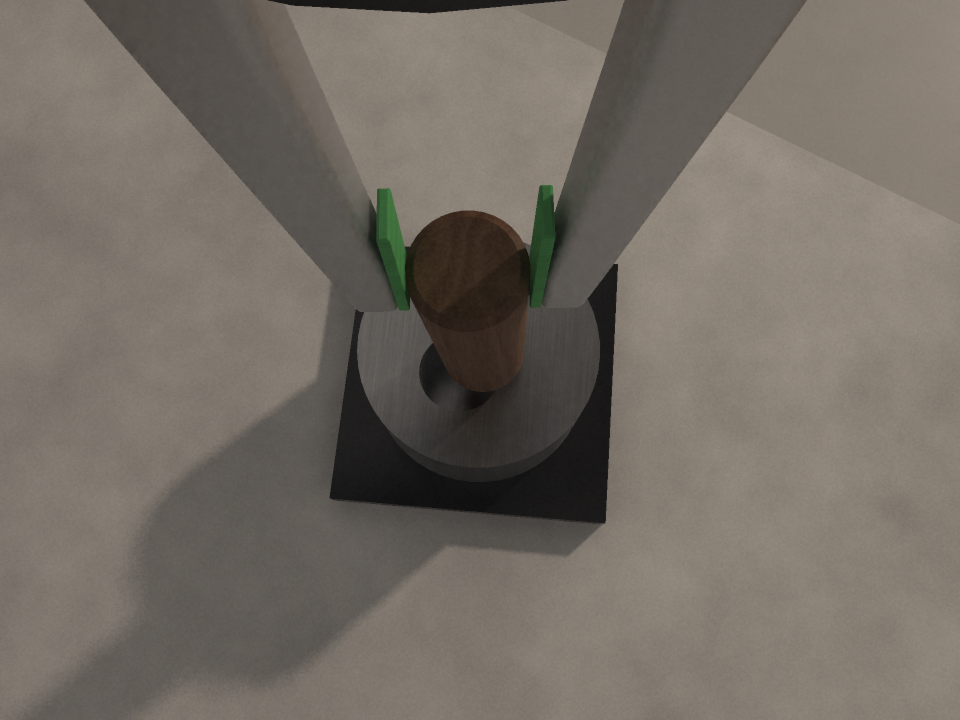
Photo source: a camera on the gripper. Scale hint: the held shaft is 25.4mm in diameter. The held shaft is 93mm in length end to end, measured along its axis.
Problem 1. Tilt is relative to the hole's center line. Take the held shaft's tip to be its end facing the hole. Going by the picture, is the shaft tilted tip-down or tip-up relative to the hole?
tip-up
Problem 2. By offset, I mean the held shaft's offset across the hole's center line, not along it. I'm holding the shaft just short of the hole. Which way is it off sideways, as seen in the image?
Right.
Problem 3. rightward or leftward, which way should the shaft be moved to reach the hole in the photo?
leftward
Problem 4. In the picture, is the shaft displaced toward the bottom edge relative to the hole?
No
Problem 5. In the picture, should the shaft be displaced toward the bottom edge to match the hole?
Yes
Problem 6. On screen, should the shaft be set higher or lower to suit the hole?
lower
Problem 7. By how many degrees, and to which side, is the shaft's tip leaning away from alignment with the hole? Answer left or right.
2 degrees, right
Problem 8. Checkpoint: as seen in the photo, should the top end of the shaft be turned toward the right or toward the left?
right
